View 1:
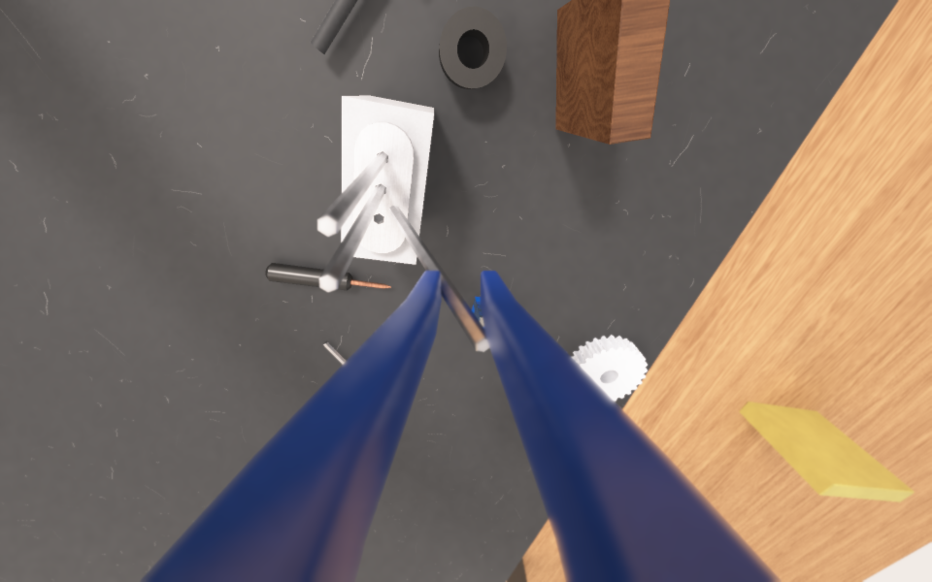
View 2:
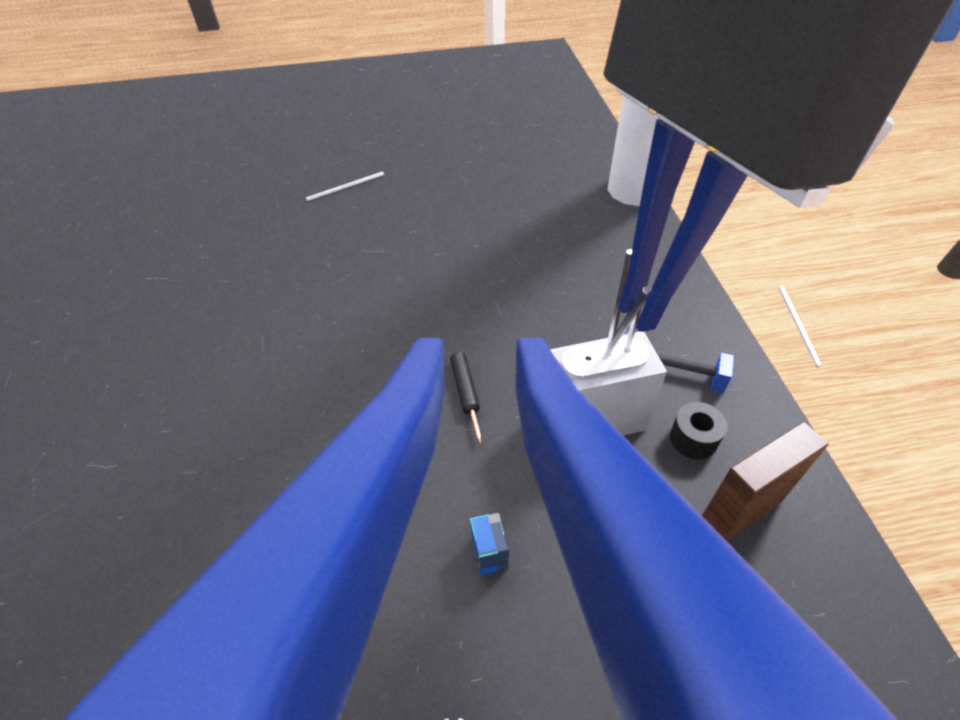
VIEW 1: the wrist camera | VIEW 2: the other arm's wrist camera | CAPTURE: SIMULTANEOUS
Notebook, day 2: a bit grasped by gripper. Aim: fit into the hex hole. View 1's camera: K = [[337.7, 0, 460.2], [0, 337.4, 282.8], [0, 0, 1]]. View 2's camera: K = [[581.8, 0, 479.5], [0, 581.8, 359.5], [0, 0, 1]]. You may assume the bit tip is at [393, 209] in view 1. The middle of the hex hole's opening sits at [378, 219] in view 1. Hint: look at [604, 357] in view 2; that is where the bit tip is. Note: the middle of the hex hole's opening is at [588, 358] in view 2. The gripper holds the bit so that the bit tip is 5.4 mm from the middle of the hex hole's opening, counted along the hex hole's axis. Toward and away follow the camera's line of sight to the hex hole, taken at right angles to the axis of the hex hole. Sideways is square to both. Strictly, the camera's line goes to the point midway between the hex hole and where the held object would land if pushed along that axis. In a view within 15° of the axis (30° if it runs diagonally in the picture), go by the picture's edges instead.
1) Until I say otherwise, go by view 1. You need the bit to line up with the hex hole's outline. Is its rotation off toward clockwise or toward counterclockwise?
It's off toward counterclockwise.
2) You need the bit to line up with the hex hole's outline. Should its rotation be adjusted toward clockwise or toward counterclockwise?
It should be adjusted toward clockwise.
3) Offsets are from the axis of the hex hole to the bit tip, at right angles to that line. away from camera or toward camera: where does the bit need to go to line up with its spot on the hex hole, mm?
away from camera, 8.1 mm
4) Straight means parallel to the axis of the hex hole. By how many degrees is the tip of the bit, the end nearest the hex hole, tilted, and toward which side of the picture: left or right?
18.4° to the left
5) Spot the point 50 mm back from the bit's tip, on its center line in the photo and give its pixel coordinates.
[435, 272]
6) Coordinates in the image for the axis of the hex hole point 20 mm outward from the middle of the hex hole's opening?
[371, 236]
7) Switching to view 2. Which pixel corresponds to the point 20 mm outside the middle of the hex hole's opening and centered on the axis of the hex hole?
[592, 335]
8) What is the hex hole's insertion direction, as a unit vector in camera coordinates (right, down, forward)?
[0.03, 0.64, 0.77]
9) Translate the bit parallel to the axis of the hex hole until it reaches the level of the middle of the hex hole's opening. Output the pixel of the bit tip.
[603, 364]
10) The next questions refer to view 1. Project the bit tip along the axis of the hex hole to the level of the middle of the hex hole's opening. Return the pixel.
[395, 205]
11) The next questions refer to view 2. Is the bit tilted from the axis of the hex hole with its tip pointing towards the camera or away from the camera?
Away
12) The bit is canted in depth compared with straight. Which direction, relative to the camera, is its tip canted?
Away from the camera
